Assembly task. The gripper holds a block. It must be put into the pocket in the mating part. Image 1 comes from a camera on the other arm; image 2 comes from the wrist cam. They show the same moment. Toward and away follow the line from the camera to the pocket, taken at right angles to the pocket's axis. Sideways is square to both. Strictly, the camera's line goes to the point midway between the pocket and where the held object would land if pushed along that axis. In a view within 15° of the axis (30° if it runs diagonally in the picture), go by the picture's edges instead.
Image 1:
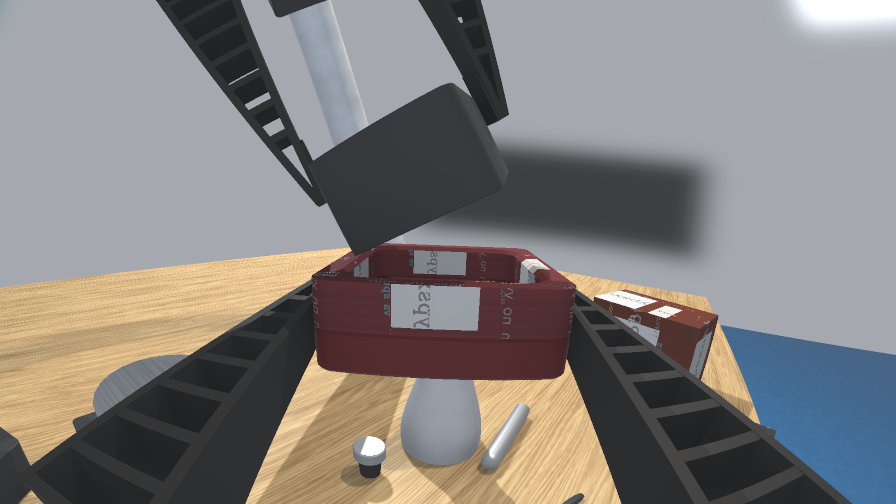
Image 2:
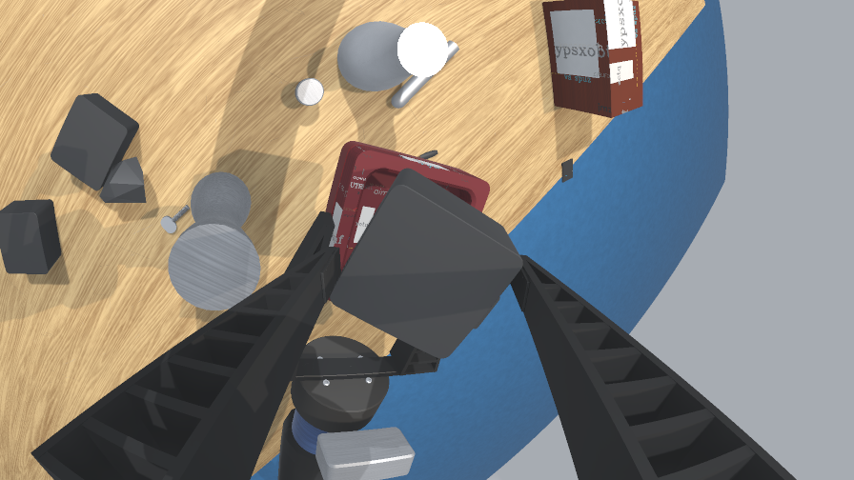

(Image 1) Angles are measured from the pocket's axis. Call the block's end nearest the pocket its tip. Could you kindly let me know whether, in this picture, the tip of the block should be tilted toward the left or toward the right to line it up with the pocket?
The tip should be tilted toward the left.

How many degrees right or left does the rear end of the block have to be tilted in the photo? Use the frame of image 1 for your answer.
28° right.

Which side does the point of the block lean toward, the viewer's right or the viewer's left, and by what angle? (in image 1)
The viewer's right, 28°

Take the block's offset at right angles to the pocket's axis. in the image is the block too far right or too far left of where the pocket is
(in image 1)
too far left

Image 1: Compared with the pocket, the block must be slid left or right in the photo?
Right

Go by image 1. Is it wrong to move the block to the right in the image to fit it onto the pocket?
No

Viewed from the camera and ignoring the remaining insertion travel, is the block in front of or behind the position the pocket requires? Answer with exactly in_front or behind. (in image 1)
behind

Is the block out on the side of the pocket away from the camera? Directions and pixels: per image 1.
Yes

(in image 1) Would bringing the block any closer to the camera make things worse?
No

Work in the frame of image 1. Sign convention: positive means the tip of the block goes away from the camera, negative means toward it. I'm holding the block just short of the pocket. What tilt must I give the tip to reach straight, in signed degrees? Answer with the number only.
-4

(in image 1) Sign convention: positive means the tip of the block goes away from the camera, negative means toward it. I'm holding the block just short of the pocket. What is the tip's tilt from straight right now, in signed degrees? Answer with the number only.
4

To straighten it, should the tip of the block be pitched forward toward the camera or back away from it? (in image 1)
The tip should be pitched forward toward the camera.
